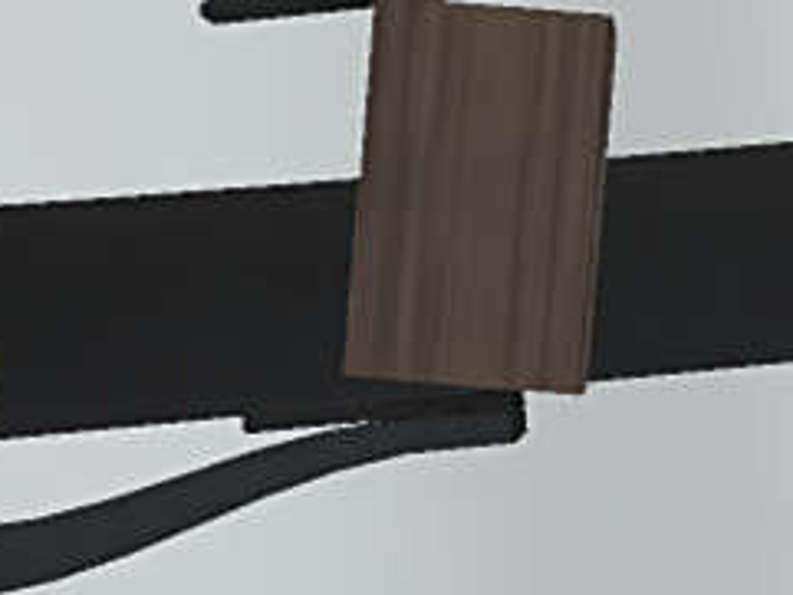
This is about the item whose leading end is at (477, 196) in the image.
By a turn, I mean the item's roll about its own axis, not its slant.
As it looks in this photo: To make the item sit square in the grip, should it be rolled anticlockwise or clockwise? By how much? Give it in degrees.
11° anticlockwise

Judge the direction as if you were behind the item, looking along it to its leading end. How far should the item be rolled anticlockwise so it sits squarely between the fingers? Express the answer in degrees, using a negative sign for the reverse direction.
-11

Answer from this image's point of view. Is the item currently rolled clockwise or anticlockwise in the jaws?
Clockwise
